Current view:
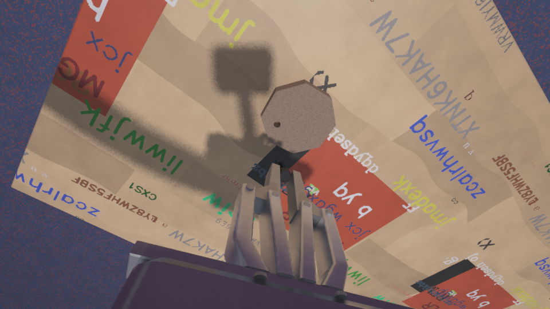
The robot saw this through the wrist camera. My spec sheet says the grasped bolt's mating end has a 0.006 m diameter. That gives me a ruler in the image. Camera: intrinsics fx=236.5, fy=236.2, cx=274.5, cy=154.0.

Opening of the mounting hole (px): (277, 124)
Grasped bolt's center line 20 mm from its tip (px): (283, 174)
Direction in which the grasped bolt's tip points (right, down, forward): [-0.17, -0.43, 0.89]

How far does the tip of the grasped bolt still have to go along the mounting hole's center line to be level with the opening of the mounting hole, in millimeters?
Can't tell exactly at this size: about 52 to 78 mm. A closer look would settle it.
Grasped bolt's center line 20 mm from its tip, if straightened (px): (278, 176)

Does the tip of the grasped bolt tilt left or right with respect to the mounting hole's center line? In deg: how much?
Left, 10°

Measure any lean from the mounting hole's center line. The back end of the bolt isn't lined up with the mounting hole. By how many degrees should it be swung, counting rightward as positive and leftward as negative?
-10°

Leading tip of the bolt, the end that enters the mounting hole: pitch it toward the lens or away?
Toward the lens

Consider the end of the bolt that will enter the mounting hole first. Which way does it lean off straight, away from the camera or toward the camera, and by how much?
Away from the camera, 5°

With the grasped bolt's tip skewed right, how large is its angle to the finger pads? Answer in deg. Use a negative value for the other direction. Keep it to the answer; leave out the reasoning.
-7
